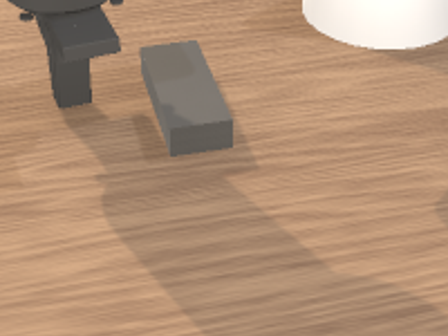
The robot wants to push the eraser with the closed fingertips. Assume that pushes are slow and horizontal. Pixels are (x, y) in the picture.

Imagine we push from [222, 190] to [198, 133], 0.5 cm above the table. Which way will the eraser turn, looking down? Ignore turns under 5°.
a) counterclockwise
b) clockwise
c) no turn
c
